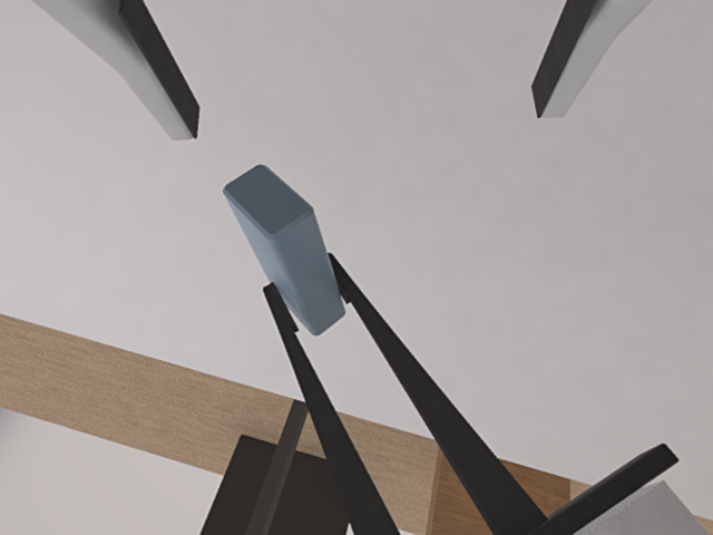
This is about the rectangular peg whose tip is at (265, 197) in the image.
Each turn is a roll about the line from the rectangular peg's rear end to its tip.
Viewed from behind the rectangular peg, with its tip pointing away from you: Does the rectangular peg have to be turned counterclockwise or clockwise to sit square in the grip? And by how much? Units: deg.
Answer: 11 deg counterclockwise
